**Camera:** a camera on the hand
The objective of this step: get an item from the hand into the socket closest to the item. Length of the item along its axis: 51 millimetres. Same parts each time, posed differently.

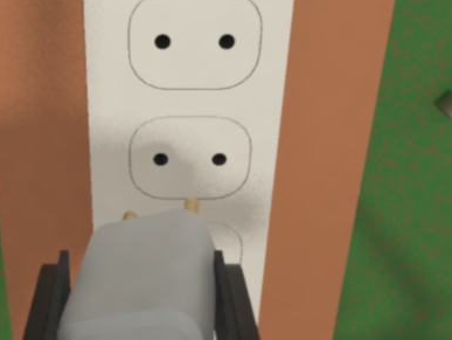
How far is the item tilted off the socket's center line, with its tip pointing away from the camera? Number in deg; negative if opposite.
2.9

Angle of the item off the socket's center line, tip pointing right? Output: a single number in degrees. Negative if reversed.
8.8

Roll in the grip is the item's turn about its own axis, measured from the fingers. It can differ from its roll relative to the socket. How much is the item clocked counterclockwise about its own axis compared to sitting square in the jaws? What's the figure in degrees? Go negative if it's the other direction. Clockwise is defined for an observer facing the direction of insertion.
20.5

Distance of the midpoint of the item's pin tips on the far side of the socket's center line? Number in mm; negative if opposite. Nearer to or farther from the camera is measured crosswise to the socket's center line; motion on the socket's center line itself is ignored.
2

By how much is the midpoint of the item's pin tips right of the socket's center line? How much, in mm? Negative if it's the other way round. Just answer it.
-10

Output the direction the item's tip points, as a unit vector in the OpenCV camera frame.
[0.16, -0.35, 0.92]

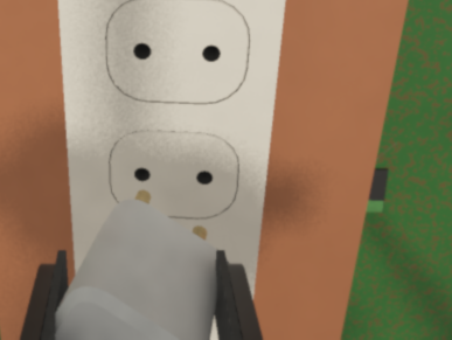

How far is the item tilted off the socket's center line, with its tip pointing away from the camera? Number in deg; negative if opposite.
4.3

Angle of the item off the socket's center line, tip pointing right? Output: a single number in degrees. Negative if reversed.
9.5

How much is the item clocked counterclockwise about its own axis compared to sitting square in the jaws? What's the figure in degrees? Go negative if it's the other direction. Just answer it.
-29.0

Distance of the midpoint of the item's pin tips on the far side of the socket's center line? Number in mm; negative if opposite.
5

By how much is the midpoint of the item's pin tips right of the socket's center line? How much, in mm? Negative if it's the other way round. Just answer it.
0

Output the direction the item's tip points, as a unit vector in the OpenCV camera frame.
[0.25, -0.31, 0.92]

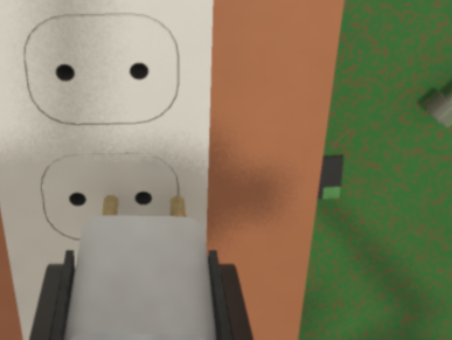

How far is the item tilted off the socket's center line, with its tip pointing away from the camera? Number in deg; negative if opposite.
-3.0

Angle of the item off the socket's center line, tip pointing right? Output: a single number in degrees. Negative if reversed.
0.5

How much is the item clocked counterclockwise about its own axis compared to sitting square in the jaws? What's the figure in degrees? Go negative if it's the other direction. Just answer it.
0.1

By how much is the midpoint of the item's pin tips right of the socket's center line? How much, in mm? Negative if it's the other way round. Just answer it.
10

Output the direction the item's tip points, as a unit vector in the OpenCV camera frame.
[0.02, -0.47, 0.88]

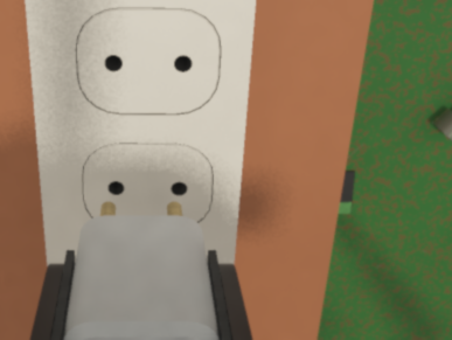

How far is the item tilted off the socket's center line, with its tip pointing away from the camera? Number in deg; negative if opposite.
-0.3

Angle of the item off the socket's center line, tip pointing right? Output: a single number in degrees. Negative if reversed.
-1.0

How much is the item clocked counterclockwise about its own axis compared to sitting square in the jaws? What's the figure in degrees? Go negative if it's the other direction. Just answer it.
0.0

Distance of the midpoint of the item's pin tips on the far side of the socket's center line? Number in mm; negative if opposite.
1

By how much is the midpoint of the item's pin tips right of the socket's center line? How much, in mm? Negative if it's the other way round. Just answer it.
-2

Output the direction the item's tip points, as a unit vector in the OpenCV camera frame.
[0.00, -0.38, 0.92]

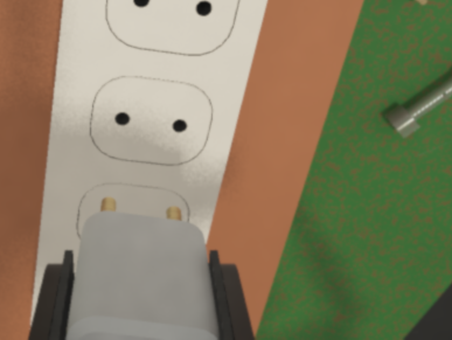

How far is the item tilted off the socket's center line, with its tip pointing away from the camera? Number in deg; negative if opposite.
0.4

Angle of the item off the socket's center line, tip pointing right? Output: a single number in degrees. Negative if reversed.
1.3

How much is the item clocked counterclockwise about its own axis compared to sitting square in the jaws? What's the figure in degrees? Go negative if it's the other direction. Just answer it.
-9.7

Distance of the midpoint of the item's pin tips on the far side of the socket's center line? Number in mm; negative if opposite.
12

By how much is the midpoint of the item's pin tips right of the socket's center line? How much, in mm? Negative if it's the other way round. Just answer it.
-5

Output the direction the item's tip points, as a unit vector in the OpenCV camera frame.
[0.00, -0.38, 0.92]

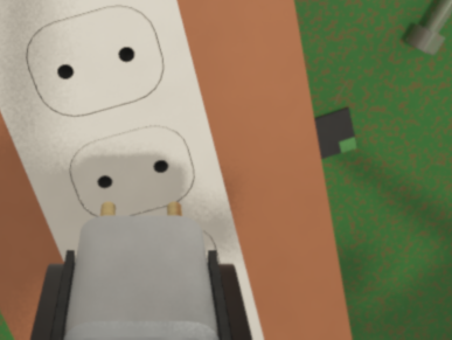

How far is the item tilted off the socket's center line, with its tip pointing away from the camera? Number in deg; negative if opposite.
-0.7

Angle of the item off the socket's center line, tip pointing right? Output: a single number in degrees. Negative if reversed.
4.3

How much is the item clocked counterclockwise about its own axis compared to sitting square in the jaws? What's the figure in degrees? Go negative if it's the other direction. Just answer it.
0.0

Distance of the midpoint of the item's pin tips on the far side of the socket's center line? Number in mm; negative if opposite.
-2

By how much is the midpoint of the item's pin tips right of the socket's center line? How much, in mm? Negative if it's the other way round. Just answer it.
1

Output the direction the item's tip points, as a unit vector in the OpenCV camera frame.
[0.00, -0.38, 0.92]

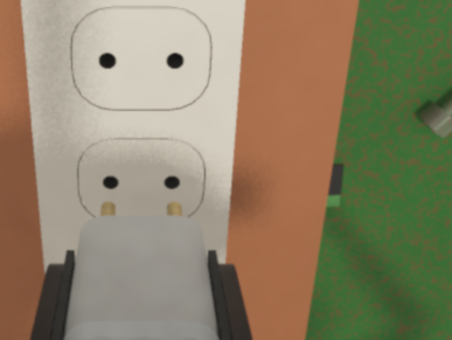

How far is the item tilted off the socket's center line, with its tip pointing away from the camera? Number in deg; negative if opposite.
0.0

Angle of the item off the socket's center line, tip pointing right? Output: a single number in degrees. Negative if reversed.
0.0

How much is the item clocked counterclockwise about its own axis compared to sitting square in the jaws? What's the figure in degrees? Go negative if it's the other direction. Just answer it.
0.0

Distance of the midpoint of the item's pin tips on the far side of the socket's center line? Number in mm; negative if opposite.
0

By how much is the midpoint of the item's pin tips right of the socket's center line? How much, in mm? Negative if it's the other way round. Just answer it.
0

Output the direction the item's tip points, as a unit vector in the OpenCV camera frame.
[0.00, -0.38, 0.92]

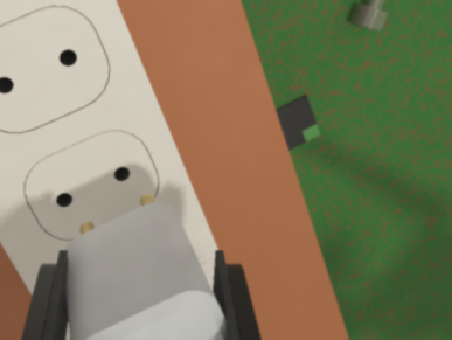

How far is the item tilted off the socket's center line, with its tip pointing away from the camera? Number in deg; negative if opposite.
0.0

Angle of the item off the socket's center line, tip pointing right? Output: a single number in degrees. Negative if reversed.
0.0

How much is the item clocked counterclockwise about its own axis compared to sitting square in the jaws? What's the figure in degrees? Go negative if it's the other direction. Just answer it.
22.0

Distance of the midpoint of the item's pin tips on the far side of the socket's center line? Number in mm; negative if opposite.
5

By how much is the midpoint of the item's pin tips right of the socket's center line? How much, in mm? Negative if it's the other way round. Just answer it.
5

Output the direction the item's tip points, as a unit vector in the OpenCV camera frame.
[-0.19, -0.30, 0.93]
